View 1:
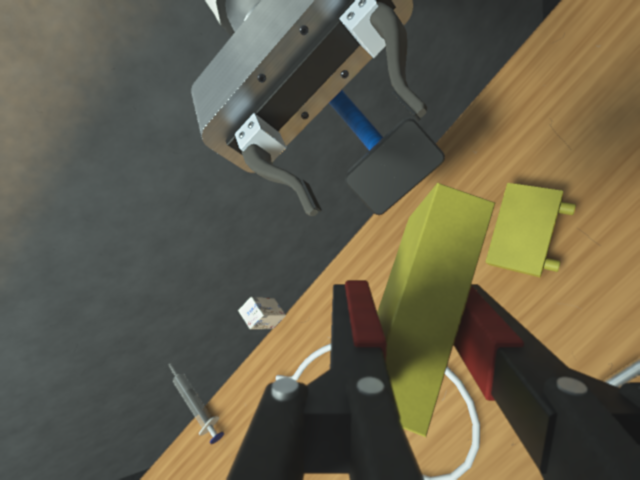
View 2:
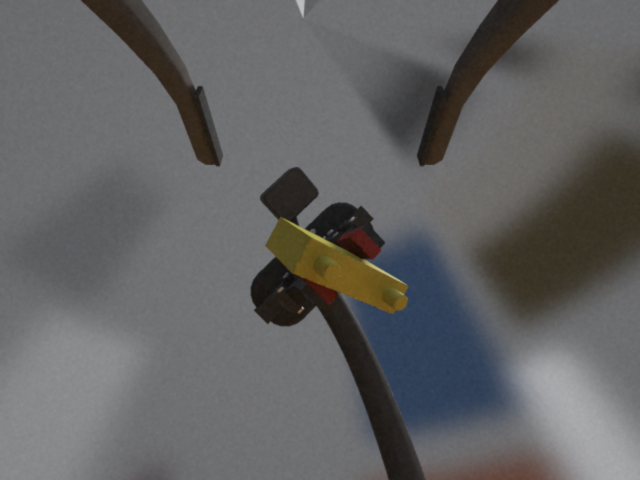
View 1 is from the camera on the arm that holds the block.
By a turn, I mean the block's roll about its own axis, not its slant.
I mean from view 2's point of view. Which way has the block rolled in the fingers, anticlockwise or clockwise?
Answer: anticlockwise
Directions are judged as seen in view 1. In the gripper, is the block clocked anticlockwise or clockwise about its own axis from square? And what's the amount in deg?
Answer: 20 degrees clockwise
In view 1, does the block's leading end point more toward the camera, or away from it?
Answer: away
